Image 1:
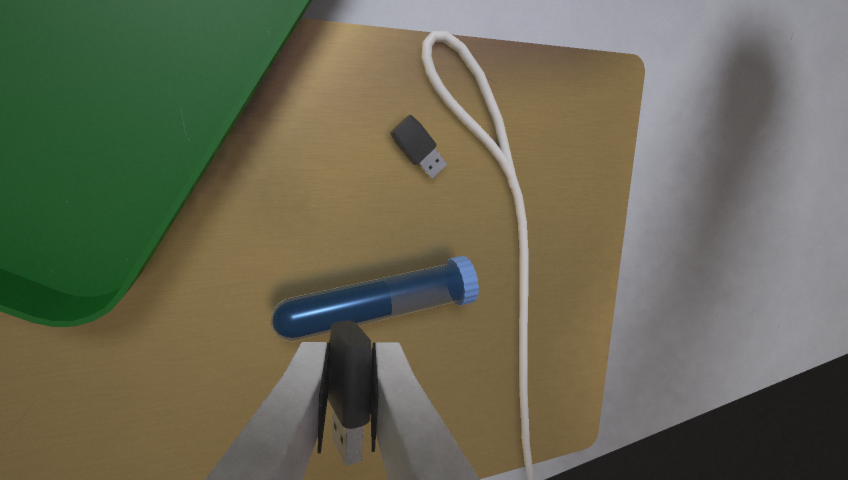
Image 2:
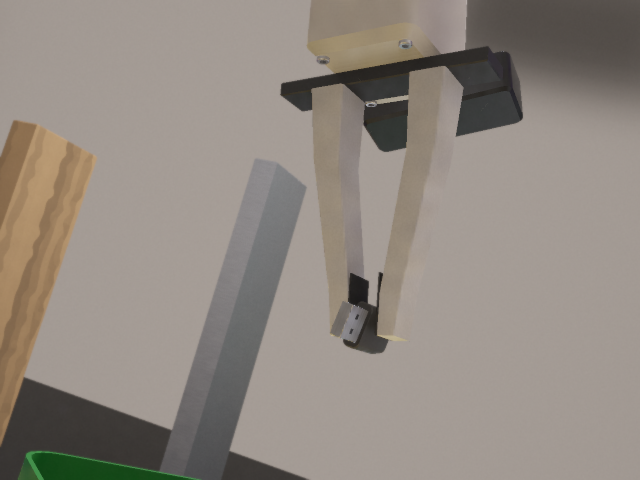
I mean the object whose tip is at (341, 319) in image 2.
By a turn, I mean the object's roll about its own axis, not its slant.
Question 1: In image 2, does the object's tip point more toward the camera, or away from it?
Toward
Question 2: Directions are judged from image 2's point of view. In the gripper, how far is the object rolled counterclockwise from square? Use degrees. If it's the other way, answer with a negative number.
-21
